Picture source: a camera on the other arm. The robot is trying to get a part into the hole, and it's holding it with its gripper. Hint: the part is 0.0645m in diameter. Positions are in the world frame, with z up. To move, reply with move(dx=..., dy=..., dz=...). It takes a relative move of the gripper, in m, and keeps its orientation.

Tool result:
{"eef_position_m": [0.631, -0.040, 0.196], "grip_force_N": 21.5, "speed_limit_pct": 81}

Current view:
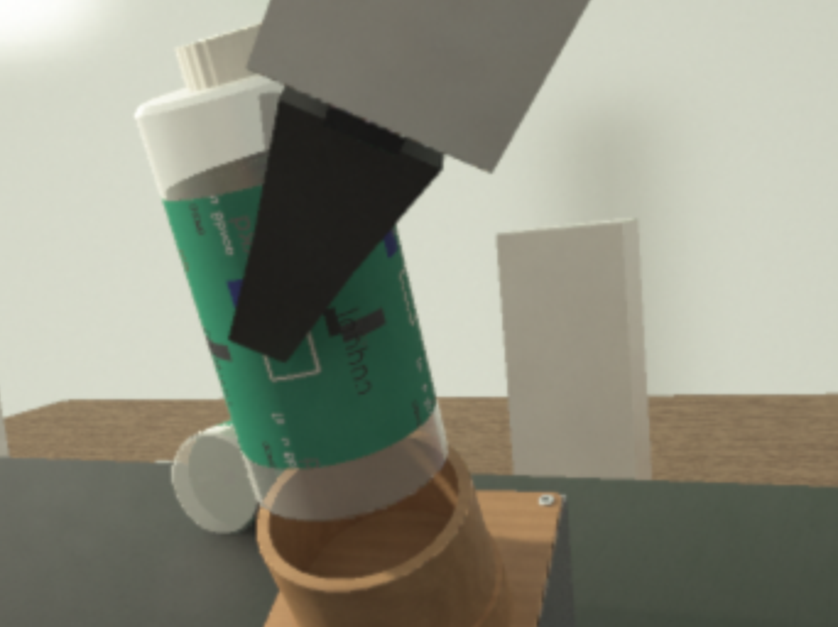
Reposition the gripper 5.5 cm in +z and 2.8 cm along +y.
move(dx=0.000, dy=0.028, dz=0.055)
